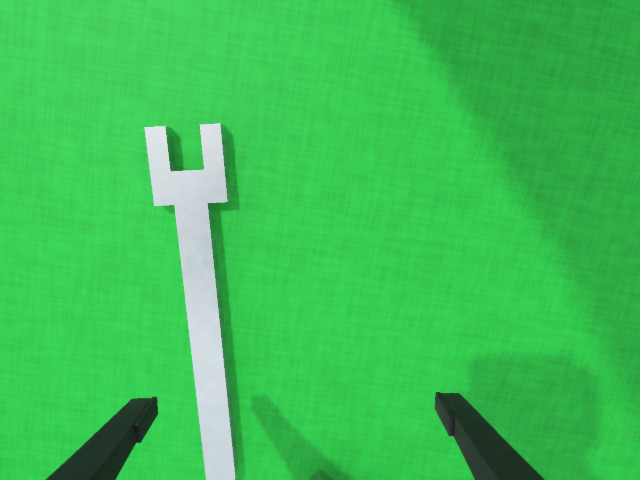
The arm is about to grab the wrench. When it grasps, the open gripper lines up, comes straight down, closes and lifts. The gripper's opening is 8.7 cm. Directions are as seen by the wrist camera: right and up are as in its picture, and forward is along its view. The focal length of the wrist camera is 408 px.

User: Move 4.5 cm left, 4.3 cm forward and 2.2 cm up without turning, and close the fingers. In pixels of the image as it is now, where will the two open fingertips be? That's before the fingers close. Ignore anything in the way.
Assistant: (91, 309) and (300, 307)

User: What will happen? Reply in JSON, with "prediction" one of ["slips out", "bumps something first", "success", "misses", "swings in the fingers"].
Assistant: {"prediction": "misses"}

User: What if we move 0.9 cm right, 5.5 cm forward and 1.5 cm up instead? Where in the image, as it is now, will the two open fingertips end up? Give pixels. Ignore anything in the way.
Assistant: (226, 320) and (420, 318)

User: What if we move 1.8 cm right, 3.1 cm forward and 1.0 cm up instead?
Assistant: (235, 347) and (457, 344)

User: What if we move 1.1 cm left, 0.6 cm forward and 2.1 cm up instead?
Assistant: (131, 331) and (396, 328)

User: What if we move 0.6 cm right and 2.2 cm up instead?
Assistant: (176, 334) and (452, 331)
